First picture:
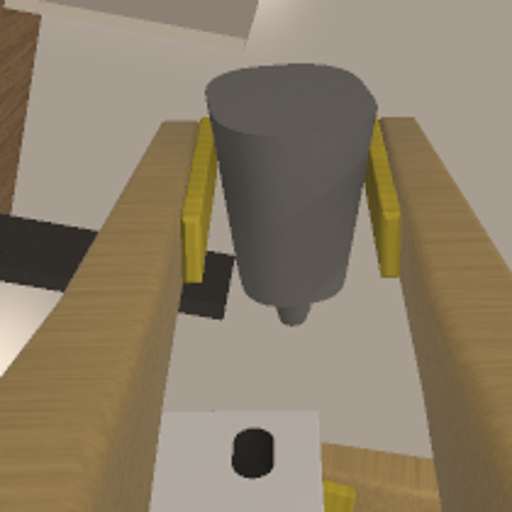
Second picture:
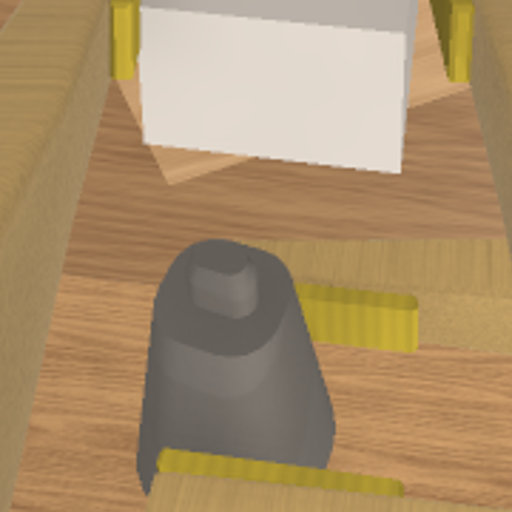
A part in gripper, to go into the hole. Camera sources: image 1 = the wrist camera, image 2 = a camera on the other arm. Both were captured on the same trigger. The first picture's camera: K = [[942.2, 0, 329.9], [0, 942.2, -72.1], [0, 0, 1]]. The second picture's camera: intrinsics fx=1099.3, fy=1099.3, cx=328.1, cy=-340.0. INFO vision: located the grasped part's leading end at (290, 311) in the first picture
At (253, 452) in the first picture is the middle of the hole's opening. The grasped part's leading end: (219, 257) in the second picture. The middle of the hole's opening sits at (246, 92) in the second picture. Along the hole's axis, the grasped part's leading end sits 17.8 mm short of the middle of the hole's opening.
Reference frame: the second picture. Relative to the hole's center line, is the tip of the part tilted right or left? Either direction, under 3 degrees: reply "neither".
neither

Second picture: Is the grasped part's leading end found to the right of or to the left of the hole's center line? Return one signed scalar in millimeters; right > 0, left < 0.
-3.2

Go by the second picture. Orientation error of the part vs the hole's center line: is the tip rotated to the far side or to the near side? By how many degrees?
Near side, 1 degree

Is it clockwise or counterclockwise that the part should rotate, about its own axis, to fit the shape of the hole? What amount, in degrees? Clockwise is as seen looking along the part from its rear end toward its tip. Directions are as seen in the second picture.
Clockwise, 11 degrees

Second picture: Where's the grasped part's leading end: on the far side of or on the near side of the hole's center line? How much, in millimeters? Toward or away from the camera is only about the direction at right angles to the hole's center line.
Near side, 3.5 mm

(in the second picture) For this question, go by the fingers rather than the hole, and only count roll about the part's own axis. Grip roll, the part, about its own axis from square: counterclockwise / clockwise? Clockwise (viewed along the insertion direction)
Counterclockwise
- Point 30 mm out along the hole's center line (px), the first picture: (258, 229)
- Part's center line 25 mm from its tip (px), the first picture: (289, 122)
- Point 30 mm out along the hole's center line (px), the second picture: (252, 310)
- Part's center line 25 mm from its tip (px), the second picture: (235, 419)
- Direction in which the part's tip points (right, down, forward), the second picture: [-0.03, -0.92, -0.38]
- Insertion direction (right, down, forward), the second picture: [0.00, -0.93, -0.36]
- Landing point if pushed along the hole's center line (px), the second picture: (214, 120)
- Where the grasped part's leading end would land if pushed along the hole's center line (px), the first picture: (286, 439)
